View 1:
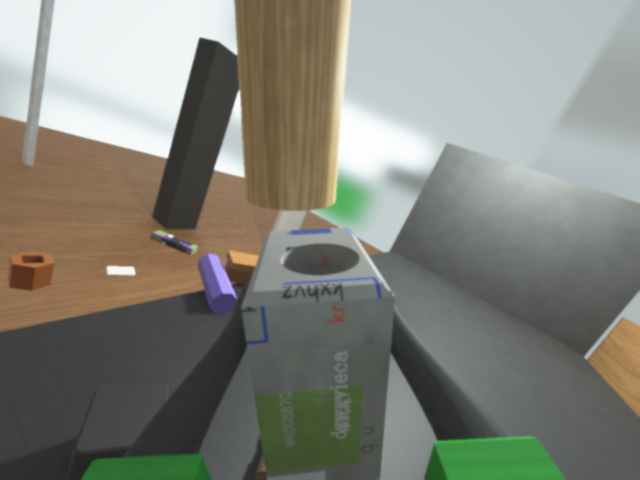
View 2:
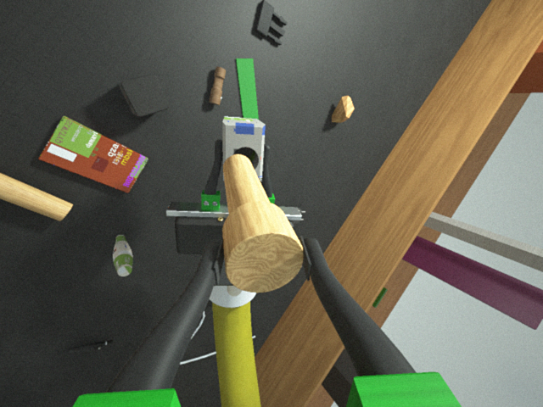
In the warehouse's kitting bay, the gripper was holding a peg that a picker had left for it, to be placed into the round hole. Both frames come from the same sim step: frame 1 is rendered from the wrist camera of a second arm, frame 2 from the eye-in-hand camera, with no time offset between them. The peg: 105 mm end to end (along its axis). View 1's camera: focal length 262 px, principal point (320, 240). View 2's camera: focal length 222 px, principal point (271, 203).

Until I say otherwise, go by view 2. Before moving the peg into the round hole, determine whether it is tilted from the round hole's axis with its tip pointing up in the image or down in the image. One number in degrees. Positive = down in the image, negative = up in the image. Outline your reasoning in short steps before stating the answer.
Tip at (237, 168)
50 mm back along its center line: (246, 197)
If it were straight, that would be at (240, 192)
The difference has a component of 6.0 px down in the image
At about 1.62 px/mm, that's 6.0 / 1.62 = 3.7 mm
Its rear end leans asin(3.7 / 50) = 4° that way, so its tip points up in the image
So: -4

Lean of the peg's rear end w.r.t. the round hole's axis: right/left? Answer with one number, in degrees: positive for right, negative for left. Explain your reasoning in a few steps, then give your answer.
Tip at (237, 168)
50 mm back along its center line: (246, 197)
If it were straight, that would be at (240, 192)
The difference has a component of 6.0 px right
At about 1.76 px/mm, that's 6.0 / 1.76 = 3.4 mm
Its rear end leans asin(3.4 / 50) = 4° that way, so its tip points left
So: 4

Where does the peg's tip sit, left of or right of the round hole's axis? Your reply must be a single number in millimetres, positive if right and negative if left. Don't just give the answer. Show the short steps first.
Tip at (237, 168), round hole at (245, 160)
Gap along the axis ≈ 17.7 mm
Pushed straight in, it lands at (237, 162)
Its miss has a component of 8.6 px left
Scale that way ≈ 1.2 px/mm
Offset = 8.6 / 1.2 = 7.2 mm
So: -7.2

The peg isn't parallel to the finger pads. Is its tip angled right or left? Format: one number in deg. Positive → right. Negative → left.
-10

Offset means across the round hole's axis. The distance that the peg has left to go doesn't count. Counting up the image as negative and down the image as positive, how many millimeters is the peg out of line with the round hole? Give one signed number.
+1.8 mm

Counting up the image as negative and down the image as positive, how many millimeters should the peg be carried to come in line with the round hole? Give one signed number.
-1.8 mm

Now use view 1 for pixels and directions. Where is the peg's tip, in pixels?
(291, 197)

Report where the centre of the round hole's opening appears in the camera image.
(320, 257)

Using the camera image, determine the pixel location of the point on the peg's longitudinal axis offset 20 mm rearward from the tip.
(292, 109)

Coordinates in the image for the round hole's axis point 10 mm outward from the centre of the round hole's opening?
(319, 223)

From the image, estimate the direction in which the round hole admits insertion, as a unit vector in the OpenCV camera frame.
[0.03, 0.94, 0.34]

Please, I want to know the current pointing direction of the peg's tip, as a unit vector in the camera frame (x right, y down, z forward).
[-0.05, 0.92, 0.40]

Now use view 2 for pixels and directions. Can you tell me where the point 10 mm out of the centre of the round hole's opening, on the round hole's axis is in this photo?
(246, 163)

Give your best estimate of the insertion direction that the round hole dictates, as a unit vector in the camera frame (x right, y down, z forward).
[-0.16, -0.41, 0.90]

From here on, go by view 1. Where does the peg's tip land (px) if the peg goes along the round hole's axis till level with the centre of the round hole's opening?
(295, 262)

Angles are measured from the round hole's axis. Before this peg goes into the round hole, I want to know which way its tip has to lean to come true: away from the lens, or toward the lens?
Toward the lens

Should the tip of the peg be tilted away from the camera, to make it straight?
No
